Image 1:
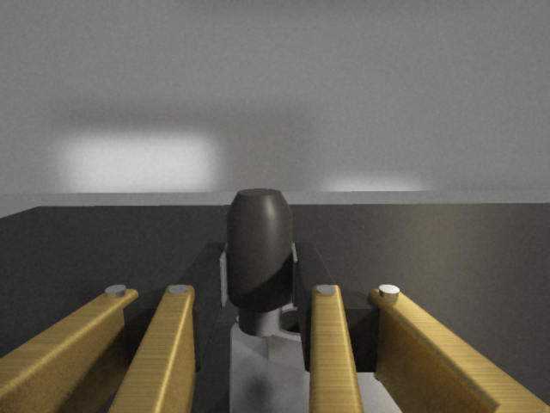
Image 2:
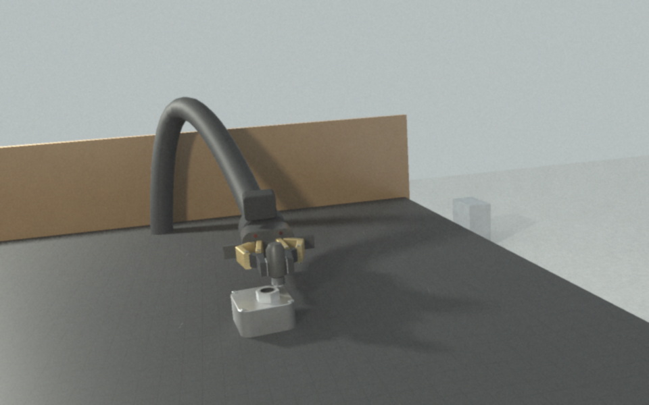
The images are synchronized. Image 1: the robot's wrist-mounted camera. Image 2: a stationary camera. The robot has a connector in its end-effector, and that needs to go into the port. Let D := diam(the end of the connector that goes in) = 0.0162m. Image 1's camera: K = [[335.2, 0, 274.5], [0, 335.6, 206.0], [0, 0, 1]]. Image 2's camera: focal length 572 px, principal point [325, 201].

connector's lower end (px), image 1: [260, 329]
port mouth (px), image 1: [297, 321]
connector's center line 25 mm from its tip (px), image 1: [260, 267]
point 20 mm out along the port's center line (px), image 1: [298, 274]
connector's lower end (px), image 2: [278, 285]
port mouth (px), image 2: [267, 290]
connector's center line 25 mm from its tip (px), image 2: [276, 265]
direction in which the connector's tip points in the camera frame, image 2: [0.07, 0.98, 0.20]
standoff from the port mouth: 1 mm
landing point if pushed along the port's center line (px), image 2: [278, 286]
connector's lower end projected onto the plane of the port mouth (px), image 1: [260, 332]
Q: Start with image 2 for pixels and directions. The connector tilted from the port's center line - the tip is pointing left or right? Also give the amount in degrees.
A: 0°
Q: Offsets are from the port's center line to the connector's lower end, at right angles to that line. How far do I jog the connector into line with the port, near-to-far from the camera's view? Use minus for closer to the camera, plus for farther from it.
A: -9 mm
